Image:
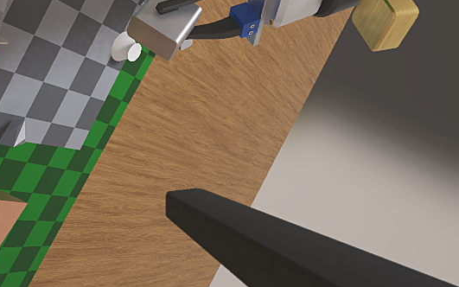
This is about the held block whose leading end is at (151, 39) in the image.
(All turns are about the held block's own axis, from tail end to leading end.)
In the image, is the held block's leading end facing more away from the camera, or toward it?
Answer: Toward

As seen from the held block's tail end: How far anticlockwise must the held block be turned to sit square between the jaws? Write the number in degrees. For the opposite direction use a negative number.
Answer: -14.4

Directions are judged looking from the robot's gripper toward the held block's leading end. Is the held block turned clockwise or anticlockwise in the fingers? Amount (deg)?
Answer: Anticlockwise, 14.4 degrees
